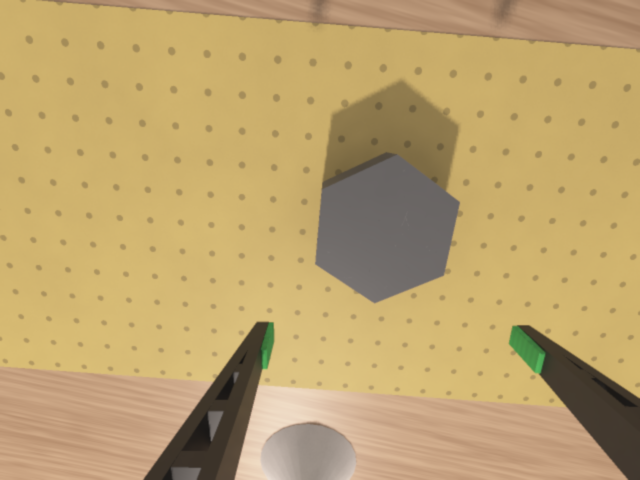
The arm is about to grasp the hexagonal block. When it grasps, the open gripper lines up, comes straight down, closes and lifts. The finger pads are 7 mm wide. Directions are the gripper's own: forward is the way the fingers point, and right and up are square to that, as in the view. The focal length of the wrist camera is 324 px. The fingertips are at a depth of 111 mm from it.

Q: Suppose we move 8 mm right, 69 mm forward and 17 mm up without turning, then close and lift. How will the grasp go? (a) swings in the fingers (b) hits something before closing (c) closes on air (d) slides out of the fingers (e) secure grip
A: e

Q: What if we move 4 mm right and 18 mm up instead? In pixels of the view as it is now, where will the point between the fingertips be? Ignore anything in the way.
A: (406, 284)

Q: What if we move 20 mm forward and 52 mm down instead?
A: (374, 407)

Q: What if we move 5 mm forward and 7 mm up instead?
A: (390, 306)

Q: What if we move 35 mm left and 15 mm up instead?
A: (288, 291)
